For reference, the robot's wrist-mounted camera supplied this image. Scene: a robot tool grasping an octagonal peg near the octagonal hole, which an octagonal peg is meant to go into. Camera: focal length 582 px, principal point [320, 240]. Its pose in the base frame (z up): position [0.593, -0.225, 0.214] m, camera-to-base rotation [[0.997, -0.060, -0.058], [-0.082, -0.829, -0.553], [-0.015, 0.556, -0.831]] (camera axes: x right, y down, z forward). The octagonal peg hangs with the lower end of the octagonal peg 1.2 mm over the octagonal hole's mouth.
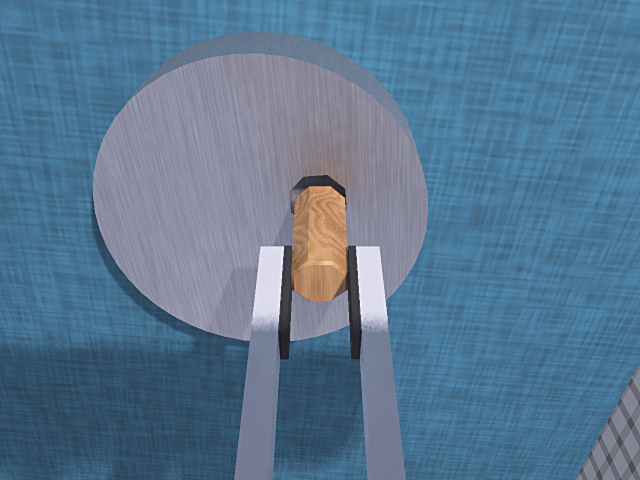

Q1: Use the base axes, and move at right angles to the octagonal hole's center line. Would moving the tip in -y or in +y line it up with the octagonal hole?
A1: +y
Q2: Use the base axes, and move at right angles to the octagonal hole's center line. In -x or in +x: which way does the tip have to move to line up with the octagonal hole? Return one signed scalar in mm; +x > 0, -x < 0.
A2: -0.6
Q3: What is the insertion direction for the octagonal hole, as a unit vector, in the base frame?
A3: [0.00, 0.00, -1.00]
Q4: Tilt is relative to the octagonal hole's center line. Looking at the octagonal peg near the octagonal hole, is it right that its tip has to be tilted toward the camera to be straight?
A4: No
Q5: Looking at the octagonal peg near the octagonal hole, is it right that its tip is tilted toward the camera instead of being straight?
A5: Yes
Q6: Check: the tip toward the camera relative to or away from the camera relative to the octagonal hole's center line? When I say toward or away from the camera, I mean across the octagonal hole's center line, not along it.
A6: Away
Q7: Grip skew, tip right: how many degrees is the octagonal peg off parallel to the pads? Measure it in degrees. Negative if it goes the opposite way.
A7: 0
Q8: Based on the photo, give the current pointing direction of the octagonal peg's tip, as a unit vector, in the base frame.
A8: [0.00, 0.14, -0.99]
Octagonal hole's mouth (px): [317, 200]
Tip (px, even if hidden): [320, 204]
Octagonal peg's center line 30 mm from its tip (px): [320, 268]
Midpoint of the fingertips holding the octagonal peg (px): [320, 258]
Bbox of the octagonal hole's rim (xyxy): [289, 175, 346, 225]
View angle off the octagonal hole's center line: 30°
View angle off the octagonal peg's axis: 38°
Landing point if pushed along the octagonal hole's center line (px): [320, 202]
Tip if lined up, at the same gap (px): [317, 202]
